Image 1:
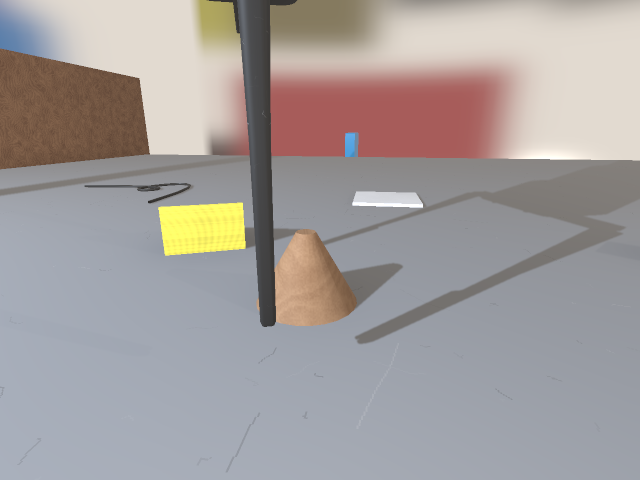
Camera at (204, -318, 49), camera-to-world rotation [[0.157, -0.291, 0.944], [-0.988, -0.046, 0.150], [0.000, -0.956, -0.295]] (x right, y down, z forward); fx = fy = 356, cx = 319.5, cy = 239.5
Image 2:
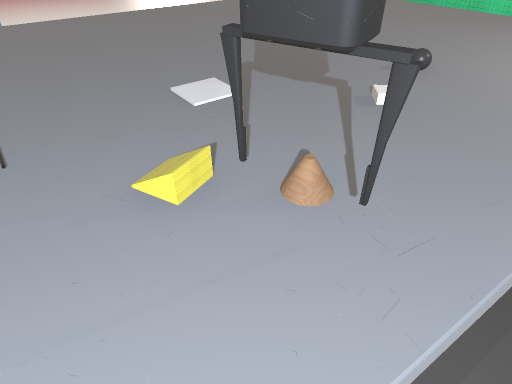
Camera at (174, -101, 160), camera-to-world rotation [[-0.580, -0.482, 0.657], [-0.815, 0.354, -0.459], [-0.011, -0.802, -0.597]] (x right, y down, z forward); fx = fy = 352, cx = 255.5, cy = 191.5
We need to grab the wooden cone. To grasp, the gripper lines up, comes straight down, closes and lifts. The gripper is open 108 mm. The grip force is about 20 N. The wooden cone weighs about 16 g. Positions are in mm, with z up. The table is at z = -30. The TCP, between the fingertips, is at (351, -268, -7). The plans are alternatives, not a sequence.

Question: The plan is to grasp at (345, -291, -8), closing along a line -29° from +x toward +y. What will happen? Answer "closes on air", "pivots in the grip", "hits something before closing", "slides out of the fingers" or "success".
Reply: slides out of the fingers

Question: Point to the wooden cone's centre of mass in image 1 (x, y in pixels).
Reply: (306, 280)

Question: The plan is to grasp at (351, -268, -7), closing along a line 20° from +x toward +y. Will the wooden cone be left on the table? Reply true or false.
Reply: true
